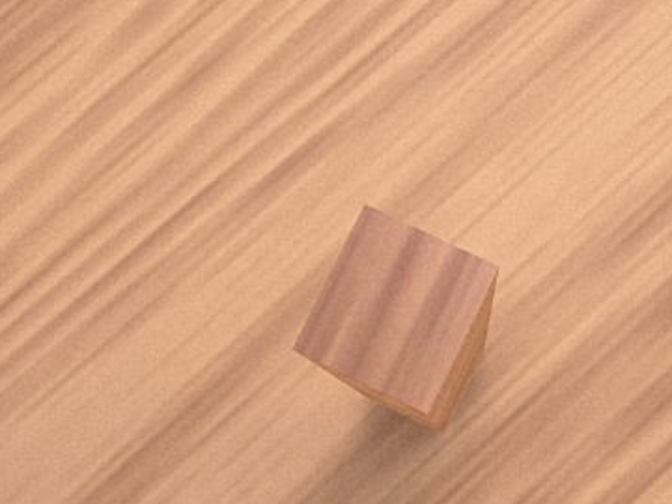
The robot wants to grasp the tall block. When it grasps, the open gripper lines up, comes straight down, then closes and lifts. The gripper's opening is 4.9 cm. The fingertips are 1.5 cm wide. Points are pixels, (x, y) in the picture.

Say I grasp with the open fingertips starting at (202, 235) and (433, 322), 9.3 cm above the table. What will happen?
A finger hits the tall block on the way in.
